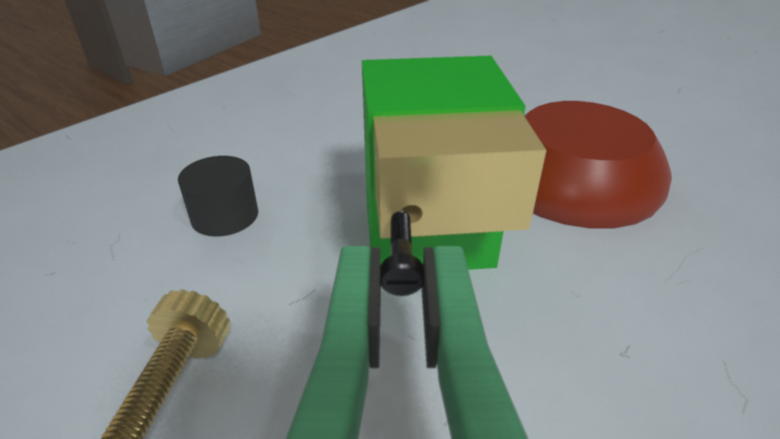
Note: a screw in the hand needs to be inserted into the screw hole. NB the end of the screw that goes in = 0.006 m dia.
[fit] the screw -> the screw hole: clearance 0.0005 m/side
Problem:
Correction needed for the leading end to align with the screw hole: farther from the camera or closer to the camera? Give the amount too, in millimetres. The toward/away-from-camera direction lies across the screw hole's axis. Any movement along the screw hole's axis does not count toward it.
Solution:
farther, 1 mm
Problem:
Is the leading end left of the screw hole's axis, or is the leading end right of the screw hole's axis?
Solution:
left
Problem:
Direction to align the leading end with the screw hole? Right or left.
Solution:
right
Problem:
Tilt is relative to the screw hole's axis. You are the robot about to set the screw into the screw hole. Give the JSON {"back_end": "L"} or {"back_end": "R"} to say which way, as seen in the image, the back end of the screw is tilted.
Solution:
{"back_end": "L"}
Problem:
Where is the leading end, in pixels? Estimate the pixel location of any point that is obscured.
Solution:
[400, 218]
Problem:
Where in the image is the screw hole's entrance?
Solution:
[411, 214]
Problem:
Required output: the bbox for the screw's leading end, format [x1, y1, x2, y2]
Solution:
[390, 210, 410, 226]
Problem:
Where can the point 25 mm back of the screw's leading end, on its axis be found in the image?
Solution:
[402, 279]
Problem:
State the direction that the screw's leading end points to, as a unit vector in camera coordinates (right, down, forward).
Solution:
[0.00, -0.62, 0.78]
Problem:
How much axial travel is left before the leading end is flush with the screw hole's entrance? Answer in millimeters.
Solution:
2 mm
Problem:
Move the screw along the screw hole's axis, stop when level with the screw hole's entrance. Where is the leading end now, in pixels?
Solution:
[399, 214]
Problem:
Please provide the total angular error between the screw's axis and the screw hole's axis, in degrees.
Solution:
5.3°
